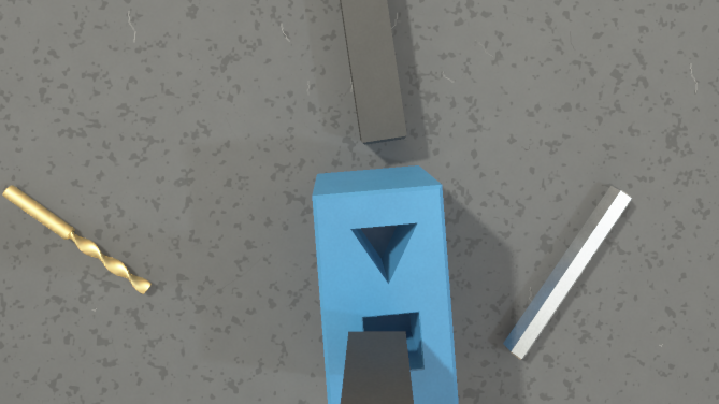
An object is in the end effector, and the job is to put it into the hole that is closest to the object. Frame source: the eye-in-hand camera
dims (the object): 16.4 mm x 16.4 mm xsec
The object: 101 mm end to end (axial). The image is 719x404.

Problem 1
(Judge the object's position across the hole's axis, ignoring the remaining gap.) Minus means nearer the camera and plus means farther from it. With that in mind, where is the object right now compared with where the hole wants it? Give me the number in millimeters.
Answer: +0.8 mm
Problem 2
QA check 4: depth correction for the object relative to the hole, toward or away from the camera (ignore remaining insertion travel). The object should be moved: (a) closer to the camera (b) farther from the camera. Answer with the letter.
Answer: a
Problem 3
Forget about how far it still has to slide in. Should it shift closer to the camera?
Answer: Yes
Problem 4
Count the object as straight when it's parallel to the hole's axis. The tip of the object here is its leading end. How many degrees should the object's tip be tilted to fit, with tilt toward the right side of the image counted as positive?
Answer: -3.8°
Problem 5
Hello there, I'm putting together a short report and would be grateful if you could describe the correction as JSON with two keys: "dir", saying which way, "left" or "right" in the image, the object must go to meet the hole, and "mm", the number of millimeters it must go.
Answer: {"dir": "right", "mm": 5.4}
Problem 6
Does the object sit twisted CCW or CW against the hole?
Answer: It sits twisted 4.2° CW.
